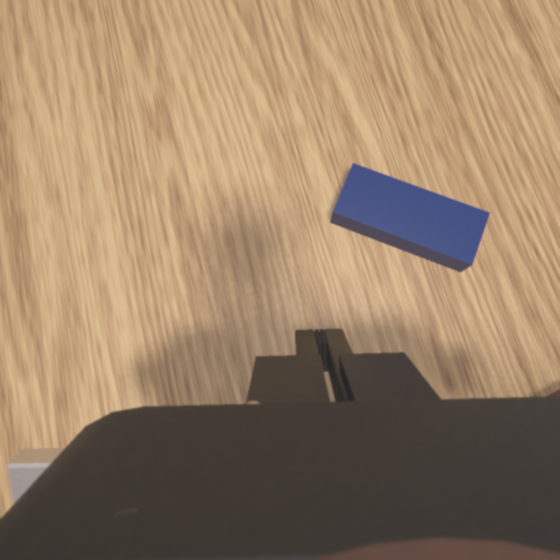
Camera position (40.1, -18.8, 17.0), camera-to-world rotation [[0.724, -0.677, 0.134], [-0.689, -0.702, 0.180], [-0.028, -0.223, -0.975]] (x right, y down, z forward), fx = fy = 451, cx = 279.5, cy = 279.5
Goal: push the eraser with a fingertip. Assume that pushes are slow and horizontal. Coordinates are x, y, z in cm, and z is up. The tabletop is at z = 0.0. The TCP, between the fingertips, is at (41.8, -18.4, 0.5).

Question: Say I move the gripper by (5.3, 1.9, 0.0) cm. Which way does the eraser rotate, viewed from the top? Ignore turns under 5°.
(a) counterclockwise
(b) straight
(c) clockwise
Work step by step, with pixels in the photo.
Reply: The push goes from (319, 342) to (382, 212).
In the photo, it goes mostly up.
The center of mass is at (406, 217).
The push's line passes left of the center of mass.
Pushing up, left of the center of mass, turns it clockwise.
Answer: c

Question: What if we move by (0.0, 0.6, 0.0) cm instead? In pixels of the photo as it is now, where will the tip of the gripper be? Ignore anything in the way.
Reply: (308, 331)

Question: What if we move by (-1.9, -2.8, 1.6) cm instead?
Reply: (342, 444)

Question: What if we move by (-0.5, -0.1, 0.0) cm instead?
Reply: (311, 352)

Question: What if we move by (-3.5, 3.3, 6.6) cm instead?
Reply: (118, 319)

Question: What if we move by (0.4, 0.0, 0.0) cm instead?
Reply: (326, 335)
